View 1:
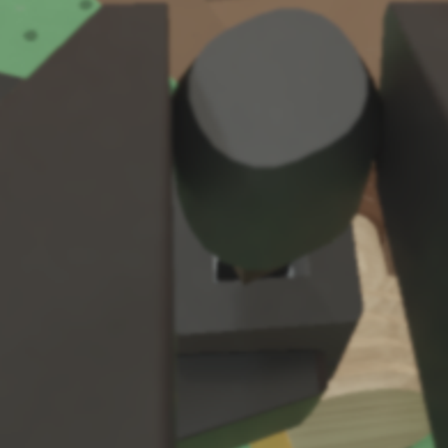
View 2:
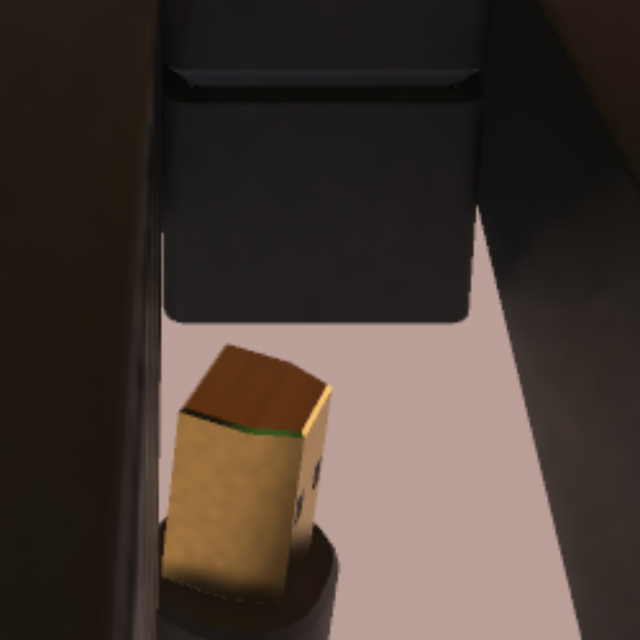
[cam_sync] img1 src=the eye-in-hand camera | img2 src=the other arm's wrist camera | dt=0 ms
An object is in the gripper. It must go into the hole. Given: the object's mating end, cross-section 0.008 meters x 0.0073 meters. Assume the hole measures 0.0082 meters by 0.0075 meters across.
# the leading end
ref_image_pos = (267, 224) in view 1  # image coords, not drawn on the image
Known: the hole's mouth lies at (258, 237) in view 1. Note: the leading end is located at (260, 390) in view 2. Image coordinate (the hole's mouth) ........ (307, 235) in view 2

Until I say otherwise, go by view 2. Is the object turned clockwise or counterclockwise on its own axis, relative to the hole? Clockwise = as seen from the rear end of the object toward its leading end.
Counterclockwise

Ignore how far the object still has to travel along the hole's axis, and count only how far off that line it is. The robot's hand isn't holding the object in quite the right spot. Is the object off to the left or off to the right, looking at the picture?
It's off to the left.

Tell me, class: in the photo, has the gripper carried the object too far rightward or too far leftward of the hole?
It has carried it too far leftward.

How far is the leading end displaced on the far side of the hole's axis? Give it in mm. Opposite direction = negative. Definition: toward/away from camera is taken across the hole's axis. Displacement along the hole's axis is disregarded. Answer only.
-0.4

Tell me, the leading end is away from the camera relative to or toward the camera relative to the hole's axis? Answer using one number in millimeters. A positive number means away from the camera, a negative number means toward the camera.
-0.4

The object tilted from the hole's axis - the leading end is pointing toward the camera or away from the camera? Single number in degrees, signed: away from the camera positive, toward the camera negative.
4

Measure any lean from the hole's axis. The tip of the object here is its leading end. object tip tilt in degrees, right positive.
5

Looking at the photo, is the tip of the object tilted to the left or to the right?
To the right.

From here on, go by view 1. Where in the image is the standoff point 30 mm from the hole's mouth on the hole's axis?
(286, 96)

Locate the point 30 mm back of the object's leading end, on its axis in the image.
(276, 106)

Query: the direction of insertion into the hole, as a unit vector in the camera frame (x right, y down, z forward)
[-0.04, 0.44, 0.90]

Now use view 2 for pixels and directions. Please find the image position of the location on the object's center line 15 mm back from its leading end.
(234, 598)

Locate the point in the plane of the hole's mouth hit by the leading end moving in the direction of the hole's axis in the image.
(263, 237)

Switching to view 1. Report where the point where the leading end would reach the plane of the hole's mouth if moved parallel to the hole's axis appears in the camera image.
(259, 264)

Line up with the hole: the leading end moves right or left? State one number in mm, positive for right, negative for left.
-0.5

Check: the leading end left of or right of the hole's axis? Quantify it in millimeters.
Right, 0.5 mm

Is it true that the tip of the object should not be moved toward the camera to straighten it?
No

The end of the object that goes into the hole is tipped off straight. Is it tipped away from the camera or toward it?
away
